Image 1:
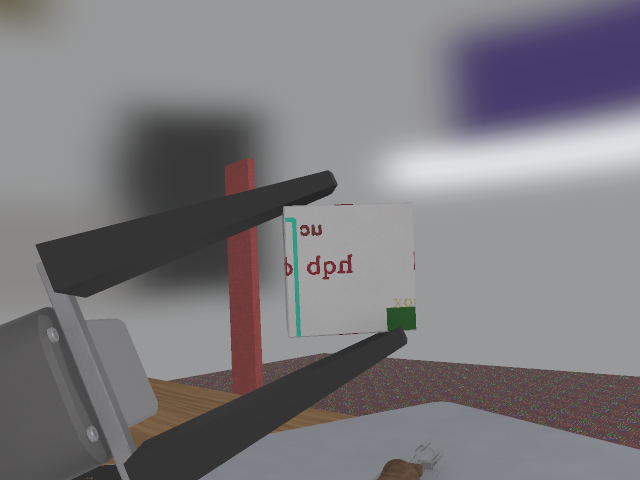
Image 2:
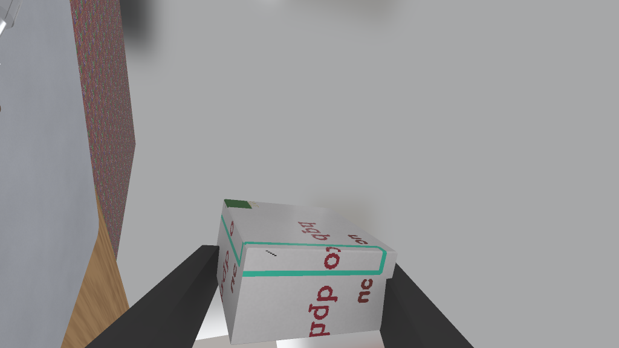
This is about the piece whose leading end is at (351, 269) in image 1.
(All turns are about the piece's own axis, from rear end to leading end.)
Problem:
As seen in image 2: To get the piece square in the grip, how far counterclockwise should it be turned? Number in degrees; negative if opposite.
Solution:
-21
